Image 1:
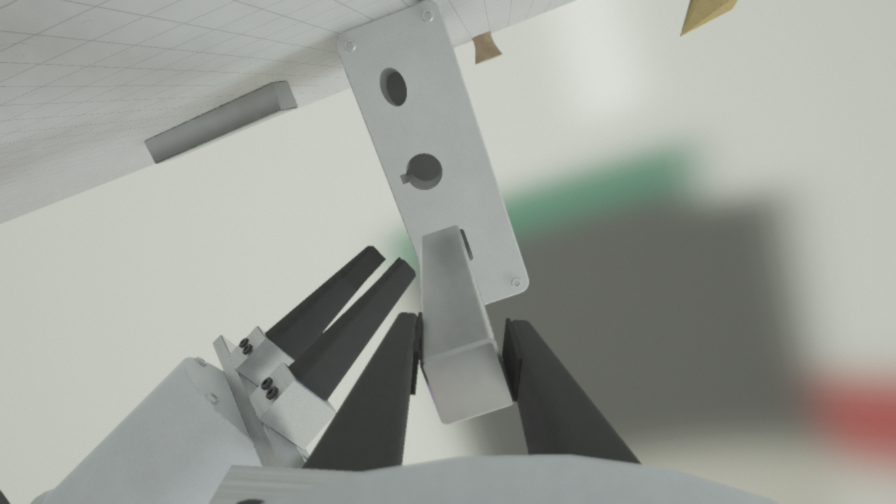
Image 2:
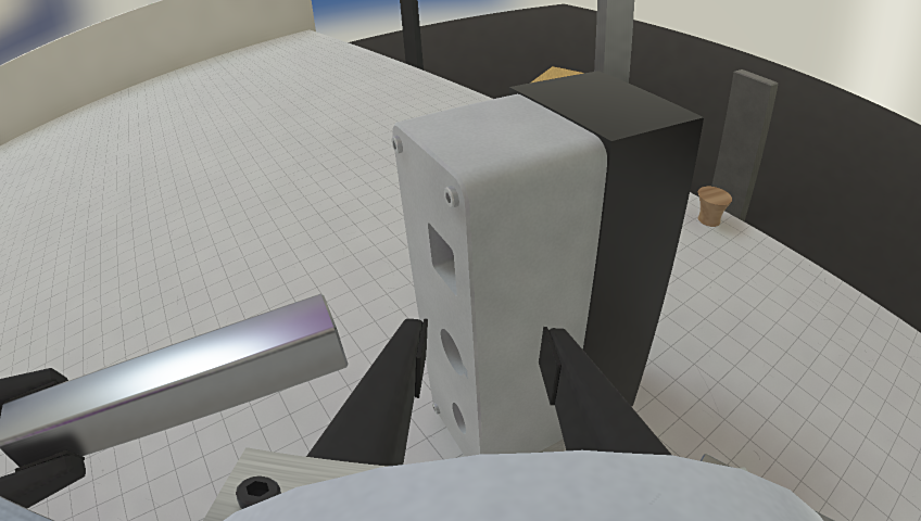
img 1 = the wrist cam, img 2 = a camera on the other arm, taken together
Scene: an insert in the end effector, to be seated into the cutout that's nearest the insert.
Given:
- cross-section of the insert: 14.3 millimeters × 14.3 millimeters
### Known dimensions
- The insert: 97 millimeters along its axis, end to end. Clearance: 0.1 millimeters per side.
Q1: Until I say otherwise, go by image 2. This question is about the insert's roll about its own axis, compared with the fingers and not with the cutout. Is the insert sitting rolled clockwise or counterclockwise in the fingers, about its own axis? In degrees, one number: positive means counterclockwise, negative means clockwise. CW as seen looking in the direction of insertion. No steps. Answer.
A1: 23
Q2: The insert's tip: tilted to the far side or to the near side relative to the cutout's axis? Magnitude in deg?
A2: 1 deg to the near side
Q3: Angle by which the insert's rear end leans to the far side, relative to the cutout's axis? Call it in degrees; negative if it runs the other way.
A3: 1
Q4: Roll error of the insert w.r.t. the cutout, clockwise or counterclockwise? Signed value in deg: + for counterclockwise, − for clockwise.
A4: -1
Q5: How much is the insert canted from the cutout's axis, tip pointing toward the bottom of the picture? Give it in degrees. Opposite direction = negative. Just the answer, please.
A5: 1
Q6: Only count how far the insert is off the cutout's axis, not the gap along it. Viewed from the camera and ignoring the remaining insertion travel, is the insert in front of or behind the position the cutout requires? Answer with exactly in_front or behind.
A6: behind
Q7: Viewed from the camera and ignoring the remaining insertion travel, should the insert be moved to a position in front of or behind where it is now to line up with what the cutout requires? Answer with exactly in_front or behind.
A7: in_front
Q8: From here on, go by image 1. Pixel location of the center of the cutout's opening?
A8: (452, 249)
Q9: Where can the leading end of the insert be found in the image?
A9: (445, 248)
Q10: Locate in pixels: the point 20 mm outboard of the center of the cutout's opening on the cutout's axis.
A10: (453, 263)
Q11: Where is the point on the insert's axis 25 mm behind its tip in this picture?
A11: (448, 268)
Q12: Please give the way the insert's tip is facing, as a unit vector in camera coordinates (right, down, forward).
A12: [-0.05, -0.27, 0.96]
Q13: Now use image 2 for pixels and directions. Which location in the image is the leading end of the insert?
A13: (335, 329)
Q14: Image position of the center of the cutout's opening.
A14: (442, 259)
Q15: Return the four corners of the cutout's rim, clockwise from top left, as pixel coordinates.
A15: (427, 220), (453, 250), (457, 297), (432, 266)
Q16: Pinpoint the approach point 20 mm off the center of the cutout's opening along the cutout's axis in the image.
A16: (366, 286)
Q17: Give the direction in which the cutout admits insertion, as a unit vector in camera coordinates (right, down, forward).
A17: [0.88, -0.33, 0.35]
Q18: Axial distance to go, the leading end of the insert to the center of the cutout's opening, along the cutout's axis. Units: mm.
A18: 30.1 mm
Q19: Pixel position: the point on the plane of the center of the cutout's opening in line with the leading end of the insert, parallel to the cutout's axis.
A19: (445, 288)
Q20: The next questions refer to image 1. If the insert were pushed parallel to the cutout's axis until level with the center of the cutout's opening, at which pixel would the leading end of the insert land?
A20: (444, 229)
